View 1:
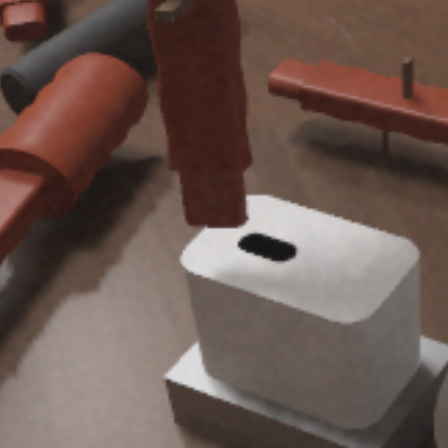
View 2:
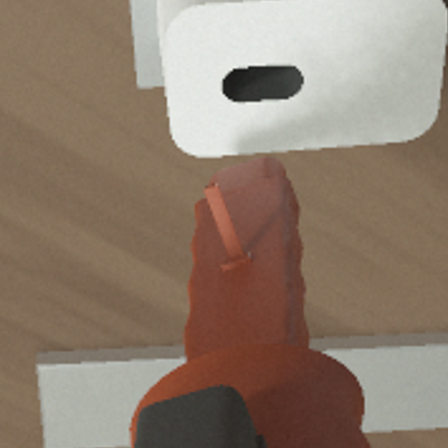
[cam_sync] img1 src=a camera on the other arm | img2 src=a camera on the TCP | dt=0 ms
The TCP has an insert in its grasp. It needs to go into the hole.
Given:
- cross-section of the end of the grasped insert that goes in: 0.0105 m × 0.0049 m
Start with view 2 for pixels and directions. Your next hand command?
Swing the insert's tail end 4 degrees to the right and 14 degrees away from the viewer, pivoting on its tip. Turn it 17 degrees clockwise, as seen from its tail end. Move the insert 4.5 mm to the right and 7.6 mm toward the viewer. Then guide it straight in.
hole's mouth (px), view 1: [267, 247]
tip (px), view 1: [217, 222]
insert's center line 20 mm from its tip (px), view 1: [202, 92]
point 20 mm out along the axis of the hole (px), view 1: [253, 141]
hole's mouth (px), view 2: [262, 83]
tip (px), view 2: [247, 178]
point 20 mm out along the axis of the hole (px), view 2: [283, 174]
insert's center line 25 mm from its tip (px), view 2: [246, 270]
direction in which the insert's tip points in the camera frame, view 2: [0.00, -0.52, 0.86]
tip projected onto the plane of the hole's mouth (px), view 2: [239, 136]
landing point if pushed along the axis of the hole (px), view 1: [225, 269]
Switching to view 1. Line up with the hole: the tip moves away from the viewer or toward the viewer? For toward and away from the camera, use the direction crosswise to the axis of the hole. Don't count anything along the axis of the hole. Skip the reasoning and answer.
away
